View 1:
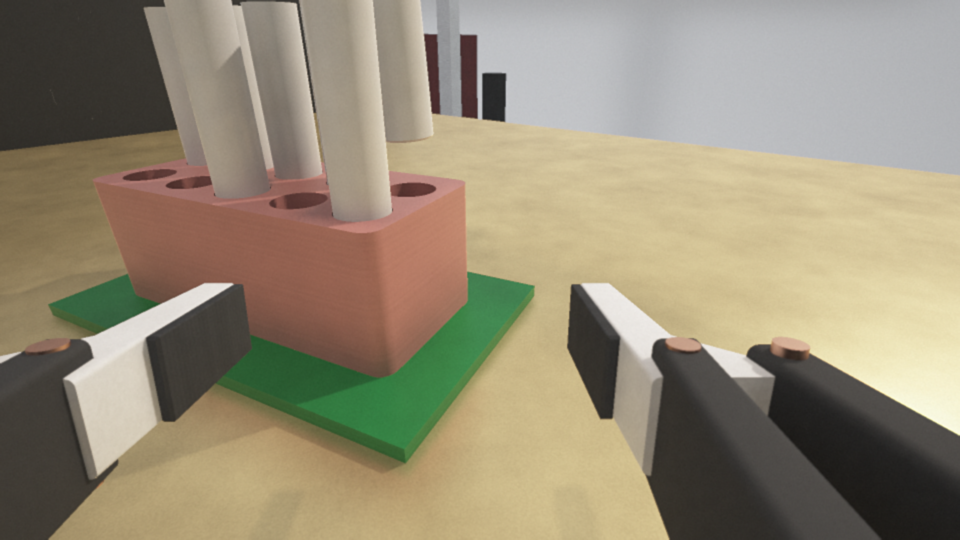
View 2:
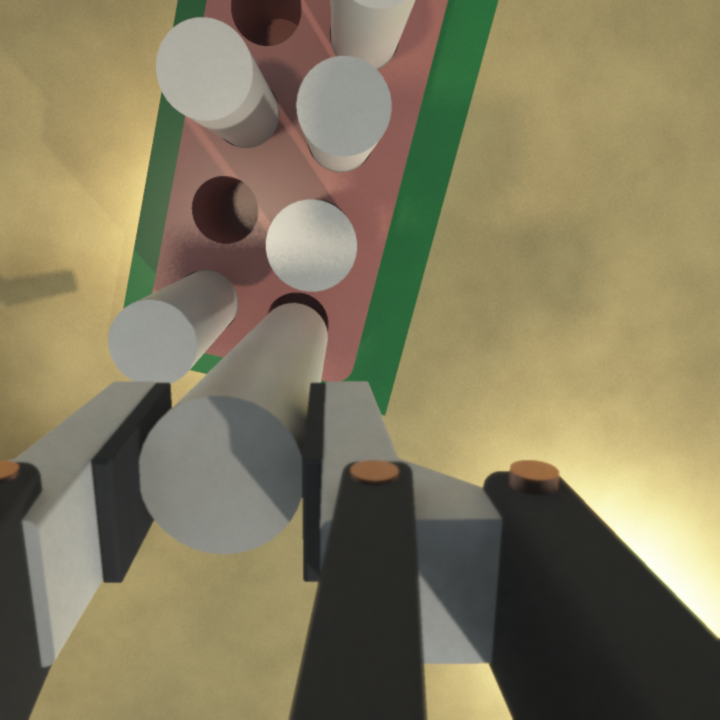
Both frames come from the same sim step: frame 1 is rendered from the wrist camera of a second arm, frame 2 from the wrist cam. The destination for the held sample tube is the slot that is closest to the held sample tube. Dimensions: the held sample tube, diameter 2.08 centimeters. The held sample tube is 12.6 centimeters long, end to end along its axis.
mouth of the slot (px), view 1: (410, 189)
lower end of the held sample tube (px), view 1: (407, 138)
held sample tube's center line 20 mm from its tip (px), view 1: (400, 84)
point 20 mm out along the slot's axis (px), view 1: (406, 140)
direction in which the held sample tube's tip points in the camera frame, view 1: [0.06, 0.89, 0.44]
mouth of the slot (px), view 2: (296, 324)
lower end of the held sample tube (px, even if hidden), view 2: (293, 336)
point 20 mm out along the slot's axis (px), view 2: (293, 335)
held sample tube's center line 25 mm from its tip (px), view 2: (287, 349)
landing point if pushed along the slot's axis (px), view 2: (297, 324)
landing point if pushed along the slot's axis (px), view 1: (411, 189)
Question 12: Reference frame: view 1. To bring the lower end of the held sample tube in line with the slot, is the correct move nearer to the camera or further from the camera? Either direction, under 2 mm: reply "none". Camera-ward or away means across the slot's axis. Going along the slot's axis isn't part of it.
none
